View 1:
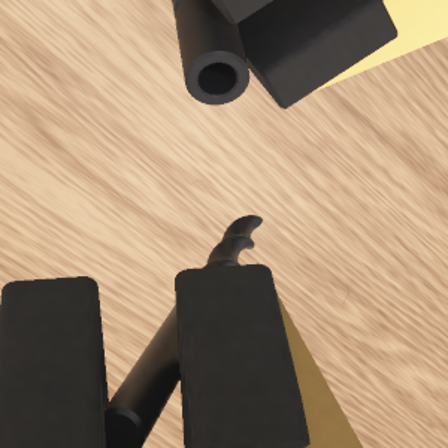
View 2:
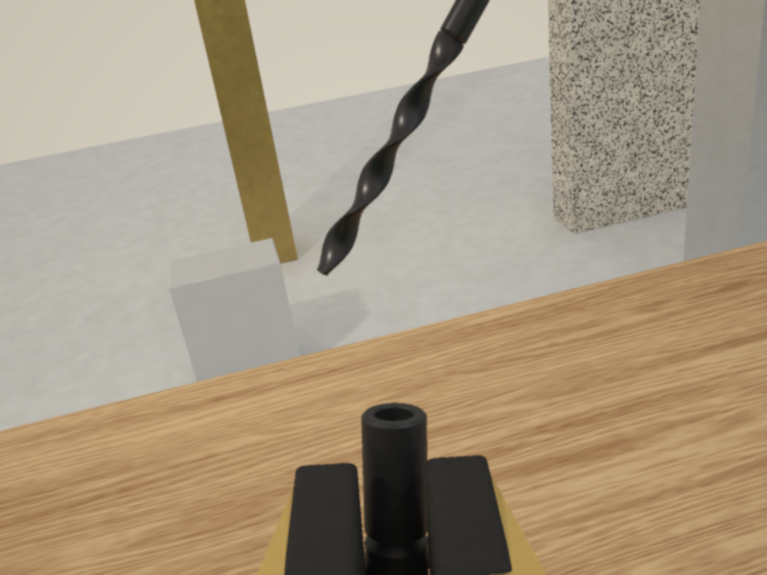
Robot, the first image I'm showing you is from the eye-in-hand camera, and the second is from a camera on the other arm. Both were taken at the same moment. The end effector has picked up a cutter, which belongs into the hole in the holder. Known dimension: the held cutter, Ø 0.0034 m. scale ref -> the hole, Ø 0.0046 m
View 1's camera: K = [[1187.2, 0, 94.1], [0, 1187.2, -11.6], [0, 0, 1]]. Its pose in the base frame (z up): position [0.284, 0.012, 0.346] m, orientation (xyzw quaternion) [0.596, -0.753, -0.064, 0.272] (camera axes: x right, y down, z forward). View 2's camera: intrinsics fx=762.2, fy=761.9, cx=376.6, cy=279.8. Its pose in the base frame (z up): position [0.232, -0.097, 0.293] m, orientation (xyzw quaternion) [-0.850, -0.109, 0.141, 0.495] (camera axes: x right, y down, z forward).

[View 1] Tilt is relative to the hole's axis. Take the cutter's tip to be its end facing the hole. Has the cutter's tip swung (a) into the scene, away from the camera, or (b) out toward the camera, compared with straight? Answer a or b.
a
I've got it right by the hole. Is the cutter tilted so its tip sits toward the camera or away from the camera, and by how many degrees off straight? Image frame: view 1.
Tip away from the camera, 29°
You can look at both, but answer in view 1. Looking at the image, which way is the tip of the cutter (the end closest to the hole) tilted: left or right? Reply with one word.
right
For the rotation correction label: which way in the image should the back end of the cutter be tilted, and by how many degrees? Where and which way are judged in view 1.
Right, 12°
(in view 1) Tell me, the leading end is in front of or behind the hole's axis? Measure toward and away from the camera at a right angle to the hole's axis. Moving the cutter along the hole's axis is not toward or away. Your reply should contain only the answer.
behind
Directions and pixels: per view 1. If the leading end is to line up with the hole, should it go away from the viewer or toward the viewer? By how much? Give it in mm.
toward, 8 mm
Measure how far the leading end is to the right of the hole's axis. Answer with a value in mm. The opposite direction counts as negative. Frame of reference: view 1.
0
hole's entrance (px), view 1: (217, 80)
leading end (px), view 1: (248, 224)
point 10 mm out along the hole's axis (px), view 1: (227, 129)
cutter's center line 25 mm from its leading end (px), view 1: (205, 294)
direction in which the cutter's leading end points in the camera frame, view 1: [0.28, -0.06, 0.96]
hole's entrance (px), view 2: (394, 412)
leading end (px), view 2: (322, 272)
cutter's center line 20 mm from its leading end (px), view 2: (406, 119)
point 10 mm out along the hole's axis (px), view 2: (392, 330)
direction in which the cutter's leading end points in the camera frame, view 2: [-0.49, 0.87, 0.10]
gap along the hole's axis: 17 mm
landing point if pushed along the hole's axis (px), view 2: (327, 407)
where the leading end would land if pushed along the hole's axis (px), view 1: (230, 134)
